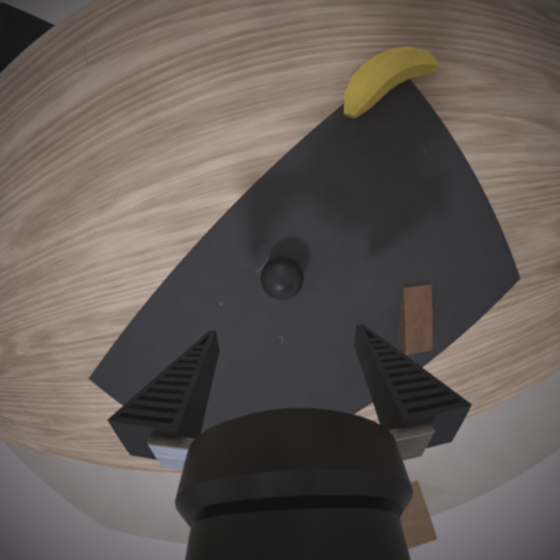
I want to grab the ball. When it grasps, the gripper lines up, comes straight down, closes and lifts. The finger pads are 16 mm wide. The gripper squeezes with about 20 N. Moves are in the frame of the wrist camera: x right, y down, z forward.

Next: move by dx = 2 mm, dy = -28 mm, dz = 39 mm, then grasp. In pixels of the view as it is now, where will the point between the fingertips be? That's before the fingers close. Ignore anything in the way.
(287, 290)

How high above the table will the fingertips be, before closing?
19 mm

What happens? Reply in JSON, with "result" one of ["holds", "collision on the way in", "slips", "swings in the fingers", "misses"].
{"result": "holds"}
